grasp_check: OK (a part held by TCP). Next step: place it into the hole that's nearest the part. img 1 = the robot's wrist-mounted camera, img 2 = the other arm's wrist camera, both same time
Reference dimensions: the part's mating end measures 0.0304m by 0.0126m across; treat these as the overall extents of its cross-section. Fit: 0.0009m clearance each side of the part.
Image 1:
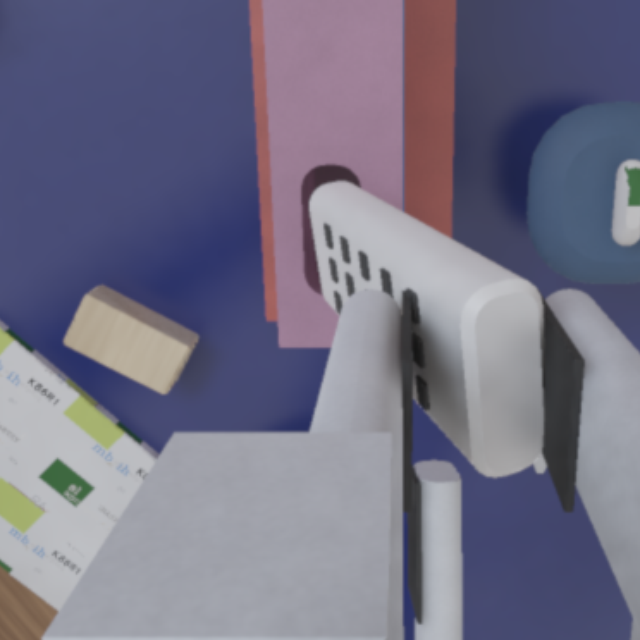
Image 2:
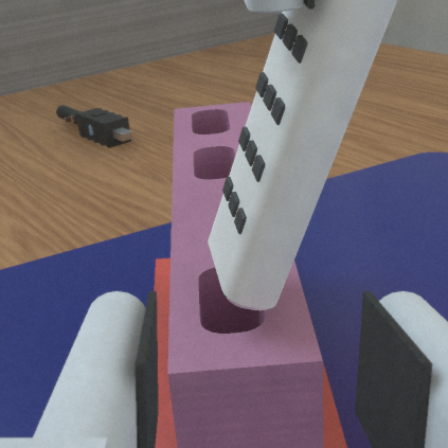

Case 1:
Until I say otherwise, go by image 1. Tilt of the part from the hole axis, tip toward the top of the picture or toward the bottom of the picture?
Up

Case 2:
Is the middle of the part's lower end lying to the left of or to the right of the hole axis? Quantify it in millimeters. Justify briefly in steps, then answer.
Tip at (340, 245), hole at (332, 232)
Gap along the axis ≈ 6.4 mm
Pushed straight in, it lands at (342, 239)
Its miss has a component of 10.0 px to the right
Scale that way ≈ 4.11 px/mm
Offset = 10.0 / 4.11 = 2.4 mm
Final answer: Right, 2.4 mm

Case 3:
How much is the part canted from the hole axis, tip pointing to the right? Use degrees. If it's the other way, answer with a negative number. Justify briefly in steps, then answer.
Tip at (340, 245)
50 mm back along its center line: (420, 311)
If it were straight, that would be at (318, 304)
The difference has a component of 100.8 px to the right
At about 5.69 px/mm, that's 100.8 / 5.69 = 17.7 mm
Its back end leans asin(17.7 / 50) = 21° that way, so its tip points to the left
Final answer: -21

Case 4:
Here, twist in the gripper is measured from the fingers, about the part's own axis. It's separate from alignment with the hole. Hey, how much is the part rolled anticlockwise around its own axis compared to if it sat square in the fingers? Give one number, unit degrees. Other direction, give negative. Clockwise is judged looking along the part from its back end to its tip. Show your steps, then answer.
Across its tip, its midline runs from (320, 249) to (360, 241)
Square in the fingers, that would run from (320, 247) to (360, 243)
So it's rolled about 7° anticlockwise
Final answer: 7

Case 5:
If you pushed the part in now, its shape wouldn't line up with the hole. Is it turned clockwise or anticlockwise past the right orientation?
It's turned anticlockwise past it.

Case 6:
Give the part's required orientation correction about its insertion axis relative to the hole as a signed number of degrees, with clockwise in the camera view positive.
7°

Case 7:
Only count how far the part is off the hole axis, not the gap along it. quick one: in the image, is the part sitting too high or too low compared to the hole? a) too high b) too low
b

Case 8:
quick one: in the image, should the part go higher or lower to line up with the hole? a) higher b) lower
a
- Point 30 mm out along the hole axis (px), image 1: (319, 259)
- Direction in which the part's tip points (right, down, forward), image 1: [-0.35, -0.32, 0.88]
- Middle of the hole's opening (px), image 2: (229, 296)
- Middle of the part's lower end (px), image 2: (239, 275)
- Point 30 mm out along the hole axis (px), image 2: (220, 175)
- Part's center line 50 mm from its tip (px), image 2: (316, 60)
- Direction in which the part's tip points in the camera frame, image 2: [-0.27, 0.81, 0.53]
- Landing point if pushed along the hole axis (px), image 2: (240, 299)
